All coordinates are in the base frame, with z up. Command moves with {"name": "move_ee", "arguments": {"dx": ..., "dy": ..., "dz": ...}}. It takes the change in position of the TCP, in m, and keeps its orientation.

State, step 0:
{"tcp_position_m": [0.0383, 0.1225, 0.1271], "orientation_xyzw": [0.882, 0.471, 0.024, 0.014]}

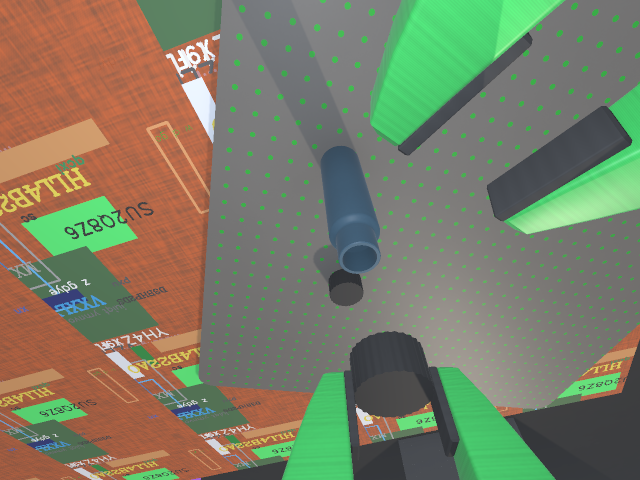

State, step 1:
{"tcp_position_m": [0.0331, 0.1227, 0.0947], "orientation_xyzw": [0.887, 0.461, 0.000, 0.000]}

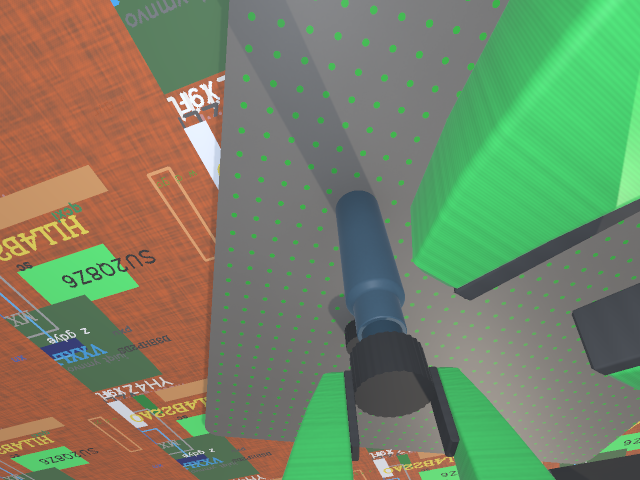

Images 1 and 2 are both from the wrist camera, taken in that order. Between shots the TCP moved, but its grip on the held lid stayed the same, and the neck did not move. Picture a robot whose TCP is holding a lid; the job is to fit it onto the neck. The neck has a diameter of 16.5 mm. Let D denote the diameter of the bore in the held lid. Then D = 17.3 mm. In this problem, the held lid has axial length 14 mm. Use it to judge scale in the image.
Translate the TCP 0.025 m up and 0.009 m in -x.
{"name": "move_ee", "arguments": {"dx": -0.0090, "dy": 0.0000, "dz": 0.0250}}

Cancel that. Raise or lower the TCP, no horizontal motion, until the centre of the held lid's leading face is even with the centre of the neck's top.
{"name": "move_ee", "arguments": {"dx": 0.0000, "dy": 0.0000, "dz": -0.0087}}

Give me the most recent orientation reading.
[0.887, 0.461, 0.000, 0.000]

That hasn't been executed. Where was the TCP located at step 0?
[0.0383, 0.1225, 0.1271]
